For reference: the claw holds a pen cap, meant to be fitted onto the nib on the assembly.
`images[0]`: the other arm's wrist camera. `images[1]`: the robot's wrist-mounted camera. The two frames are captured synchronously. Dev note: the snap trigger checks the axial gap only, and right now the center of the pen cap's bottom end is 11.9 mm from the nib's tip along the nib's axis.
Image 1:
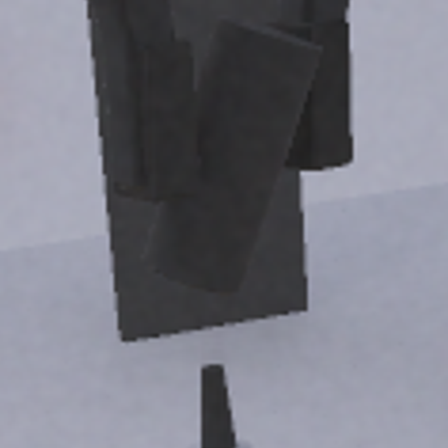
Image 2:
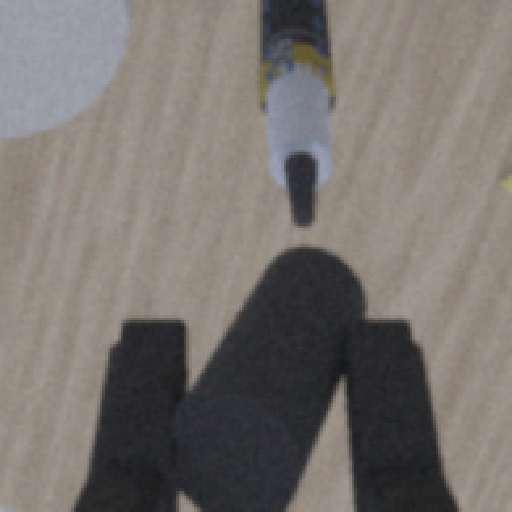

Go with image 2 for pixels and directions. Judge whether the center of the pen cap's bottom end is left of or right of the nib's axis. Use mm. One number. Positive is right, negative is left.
+0.7

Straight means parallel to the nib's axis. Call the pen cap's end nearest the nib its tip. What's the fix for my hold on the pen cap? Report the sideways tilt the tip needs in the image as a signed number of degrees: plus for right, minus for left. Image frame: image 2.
-16°

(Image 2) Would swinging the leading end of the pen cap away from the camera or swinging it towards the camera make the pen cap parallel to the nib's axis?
Towards

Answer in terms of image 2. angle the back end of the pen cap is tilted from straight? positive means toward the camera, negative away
+16°

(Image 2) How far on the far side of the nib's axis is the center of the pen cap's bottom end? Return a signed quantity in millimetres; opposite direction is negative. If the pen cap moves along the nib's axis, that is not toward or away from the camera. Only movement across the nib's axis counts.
+1.8

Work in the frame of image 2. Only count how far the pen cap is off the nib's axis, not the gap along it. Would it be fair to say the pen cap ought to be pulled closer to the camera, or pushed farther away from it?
pulled
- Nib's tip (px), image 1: (212, 367)
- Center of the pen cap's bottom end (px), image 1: (191, 274)
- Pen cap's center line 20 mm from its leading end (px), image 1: (241, 119)
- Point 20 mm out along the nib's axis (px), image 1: (200, 210)
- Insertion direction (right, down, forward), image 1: [0.09, 0.95, 0.29]
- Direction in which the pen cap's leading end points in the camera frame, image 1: [-0.29, 0.90, 0.33]
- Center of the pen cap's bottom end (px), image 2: (313, 298)
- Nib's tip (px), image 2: (303, 218)
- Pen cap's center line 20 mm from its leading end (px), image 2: (265, 393)
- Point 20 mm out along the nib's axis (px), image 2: (309, 339)
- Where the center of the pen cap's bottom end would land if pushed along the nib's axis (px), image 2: (309, 230)
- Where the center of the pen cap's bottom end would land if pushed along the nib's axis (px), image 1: (199, 366)

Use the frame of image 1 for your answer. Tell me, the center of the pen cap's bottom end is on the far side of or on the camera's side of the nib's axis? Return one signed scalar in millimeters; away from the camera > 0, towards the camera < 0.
+1.0

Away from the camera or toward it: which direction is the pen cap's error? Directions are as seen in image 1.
Away from the camera.
